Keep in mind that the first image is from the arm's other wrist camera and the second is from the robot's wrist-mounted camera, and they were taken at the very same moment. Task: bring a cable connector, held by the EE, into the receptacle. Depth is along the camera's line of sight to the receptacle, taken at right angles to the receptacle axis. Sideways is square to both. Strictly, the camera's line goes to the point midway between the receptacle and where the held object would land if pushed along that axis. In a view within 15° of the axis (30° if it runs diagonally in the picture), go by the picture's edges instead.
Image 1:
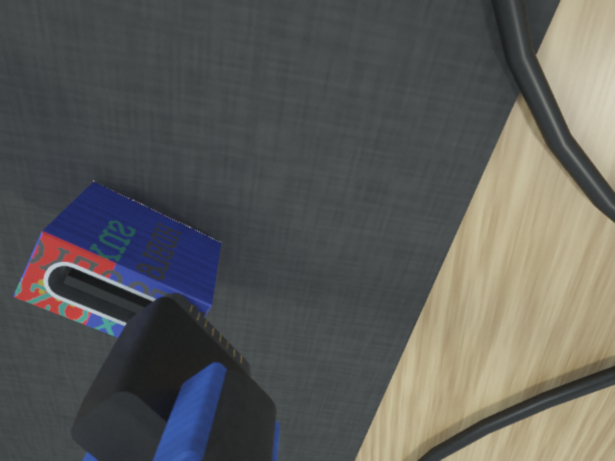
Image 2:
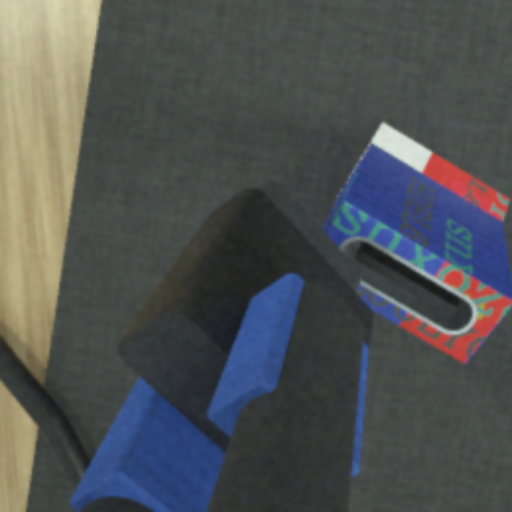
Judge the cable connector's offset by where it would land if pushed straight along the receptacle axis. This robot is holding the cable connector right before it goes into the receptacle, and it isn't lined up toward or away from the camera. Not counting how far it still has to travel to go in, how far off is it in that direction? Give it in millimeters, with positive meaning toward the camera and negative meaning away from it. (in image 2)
+4.4 mm

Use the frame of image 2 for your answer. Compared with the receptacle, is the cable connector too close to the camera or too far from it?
Too close

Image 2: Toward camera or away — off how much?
4.4 mm toward the camera.

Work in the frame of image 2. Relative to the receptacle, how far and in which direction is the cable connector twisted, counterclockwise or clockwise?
It's twisted 22° clockwise.

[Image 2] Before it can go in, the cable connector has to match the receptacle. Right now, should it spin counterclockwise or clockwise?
counterclockwise

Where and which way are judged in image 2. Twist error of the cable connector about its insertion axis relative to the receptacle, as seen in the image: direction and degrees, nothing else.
clockwise 22°

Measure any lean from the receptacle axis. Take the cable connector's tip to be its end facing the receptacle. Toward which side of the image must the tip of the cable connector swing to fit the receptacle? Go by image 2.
Right

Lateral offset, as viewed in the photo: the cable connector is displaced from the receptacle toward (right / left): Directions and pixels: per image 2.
Left

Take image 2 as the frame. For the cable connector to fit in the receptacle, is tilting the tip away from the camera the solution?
Yes
